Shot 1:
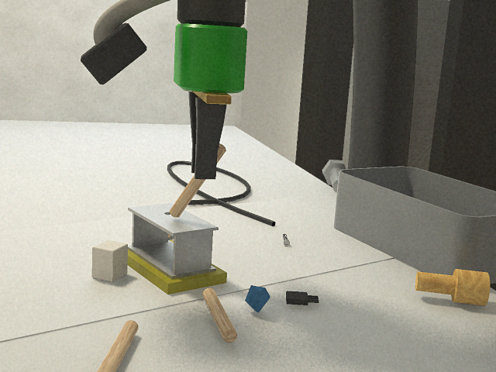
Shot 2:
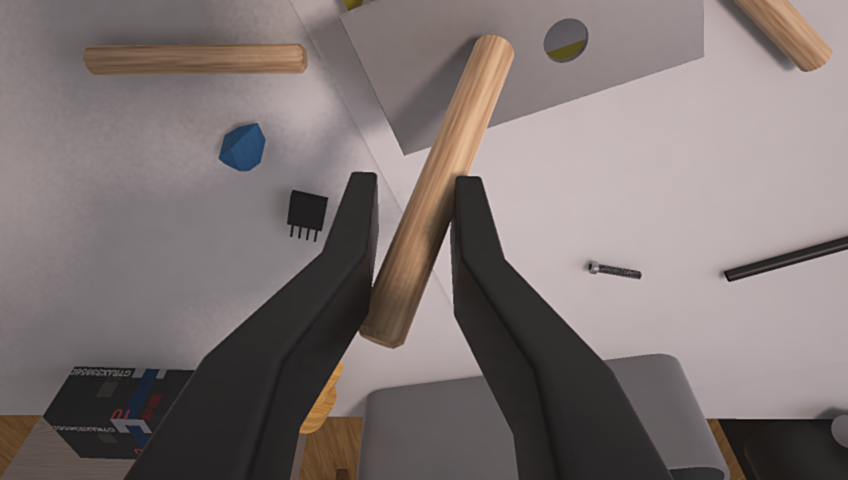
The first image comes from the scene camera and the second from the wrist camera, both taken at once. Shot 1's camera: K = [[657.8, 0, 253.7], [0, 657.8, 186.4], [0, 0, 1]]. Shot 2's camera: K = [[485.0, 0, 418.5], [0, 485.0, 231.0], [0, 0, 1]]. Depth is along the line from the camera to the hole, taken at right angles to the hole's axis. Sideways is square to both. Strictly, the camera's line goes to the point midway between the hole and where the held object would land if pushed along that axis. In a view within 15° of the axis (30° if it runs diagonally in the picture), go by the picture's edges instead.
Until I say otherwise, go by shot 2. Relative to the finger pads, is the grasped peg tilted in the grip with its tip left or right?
right

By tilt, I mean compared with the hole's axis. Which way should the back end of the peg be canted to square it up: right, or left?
It should be canted right.

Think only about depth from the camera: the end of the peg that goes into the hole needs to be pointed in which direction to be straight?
Away from the camera

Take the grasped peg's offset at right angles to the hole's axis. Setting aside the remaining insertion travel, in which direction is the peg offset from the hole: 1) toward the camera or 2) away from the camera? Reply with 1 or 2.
1

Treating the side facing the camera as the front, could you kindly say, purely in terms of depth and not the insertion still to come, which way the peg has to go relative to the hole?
Toward the back

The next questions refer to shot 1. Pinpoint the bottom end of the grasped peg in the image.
[173, 214]

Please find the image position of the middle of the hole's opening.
[170, 213]

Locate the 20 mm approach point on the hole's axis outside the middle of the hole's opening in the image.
[171, 190]

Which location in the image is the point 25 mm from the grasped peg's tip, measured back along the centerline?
[189, 191]

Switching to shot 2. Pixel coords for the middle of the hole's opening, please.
[565, 41]

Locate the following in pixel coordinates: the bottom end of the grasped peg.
[496, 46]

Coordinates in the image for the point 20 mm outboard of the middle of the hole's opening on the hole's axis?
[586, 75]

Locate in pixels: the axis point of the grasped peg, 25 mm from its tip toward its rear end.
[461, 132]

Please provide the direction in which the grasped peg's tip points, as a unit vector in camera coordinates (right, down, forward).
[0.35, -0.87, 0.35]

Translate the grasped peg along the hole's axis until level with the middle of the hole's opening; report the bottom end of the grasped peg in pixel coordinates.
[494, 40]

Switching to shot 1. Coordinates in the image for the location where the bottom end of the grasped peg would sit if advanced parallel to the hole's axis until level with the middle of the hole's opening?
[173, 219]

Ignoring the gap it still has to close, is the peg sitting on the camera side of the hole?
Yes

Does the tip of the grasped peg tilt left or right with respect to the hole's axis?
left

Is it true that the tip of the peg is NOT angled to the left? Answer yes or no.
no
